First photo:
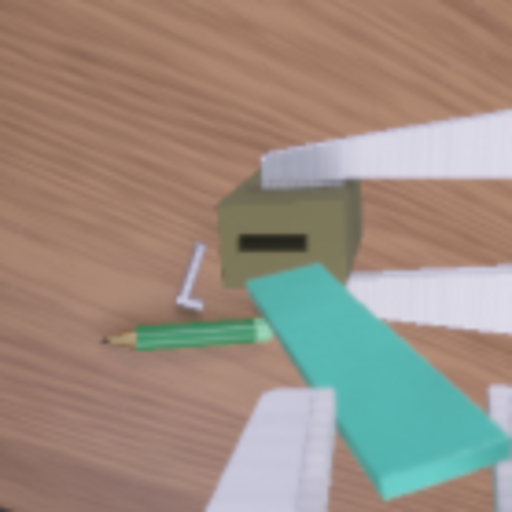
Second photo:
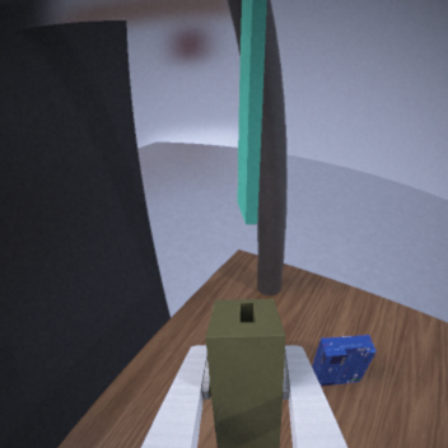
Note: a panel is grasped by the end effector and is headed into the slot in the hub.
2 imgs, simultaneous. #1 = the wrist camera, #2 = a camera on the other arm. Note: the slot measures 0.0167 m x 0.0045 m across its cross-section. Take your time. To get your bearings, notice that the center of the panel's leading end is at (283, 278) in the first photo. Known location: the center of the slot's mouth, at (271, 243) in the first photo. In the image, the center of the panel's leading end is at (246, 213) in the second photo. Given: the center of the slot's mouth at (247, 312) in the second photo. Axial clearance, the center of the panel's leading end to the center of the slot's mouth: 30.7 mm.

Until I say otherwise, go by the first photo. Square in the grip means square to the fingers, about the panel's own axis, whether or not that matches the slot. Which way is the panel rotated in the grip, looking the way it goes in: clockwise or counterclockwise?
counterclockwise
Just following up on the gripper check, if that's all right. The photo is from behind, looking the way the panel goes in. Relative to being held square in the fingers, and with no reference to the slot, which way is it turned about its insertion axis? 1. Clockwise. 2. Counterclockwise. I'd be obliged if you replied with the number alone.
2
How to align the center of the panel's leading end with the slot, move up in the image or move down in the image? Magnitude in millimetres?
Down, 0.3 mm
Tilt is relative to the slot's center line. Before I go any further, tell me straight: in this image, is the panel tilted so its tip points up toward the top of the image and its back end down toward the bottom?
No
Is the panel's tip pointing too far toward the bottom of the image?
Yes
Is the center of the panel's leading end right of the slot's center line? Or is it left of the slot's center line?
Right
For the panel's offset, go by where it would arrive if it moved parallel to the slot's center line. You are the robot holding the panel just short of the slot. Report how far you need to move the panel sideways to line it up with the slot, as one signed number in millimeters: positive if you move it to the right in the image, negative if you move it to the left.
-7.7 mm
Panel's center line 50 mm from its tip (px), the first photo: (350, 357)
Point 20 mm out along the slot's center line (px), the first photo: (255, 265)
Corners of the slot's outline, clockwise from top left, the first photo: (236, 235), (306, 233), (307, 251), (237, 253)
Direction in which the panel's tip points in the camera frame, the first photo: [-0.33, -0.24, 0.91]
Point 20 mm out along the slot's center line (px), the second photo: (246, 248)
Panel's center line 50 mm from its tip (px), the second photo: (252, 19)
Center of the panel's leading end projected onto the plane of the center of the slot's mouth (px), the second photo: (248, 321)
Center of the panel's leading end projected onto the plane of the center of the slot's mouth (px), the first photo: (304, 242)
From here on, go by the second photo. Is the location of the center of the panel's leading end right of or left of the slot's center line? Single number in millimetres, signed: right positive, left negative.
0.2
